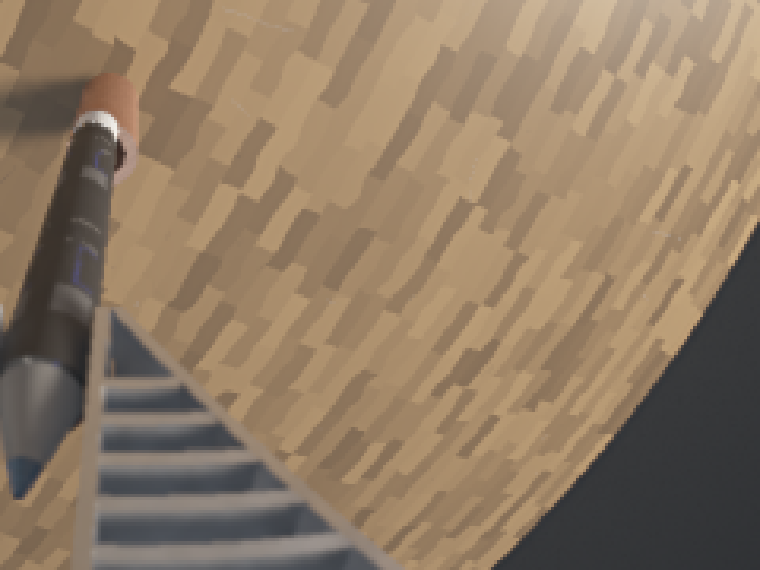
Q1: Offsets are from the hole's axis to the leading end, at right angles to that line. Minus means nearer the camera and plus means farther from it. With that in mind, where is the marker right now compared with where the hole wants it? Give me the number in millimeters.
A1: -11.0 mm
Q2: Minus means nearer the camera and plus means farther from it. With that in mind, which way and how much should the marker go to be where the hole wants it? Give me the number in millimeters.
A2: +11.0 mm
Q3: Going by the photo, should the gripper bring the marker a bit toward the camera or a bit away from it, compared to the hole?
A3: A bit away from the camera, 11.0 mm.
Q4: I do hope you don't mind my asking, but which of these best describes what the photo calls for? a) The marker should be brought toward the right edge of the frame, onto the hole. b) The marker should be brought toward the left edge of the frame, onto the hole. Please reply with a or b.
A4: a
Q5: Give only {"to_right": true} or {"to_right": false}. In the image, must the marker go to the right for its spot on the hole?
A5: {"to_right": true}
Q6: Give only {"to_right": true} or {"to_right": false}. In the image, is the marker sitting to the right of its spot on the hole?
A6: {"to_right": false}
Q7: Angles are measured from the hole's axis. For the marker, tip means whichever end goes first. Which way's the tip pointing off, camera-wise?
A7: Away from the camera.
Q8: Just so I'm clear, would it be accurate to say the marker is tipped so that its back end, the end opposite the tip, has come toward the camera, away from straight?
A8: Yes
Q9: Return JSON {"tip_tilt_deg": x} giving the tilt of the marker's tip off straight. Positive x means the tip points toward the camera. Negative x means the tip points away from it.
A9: {"tip_tilt_deg": -4}
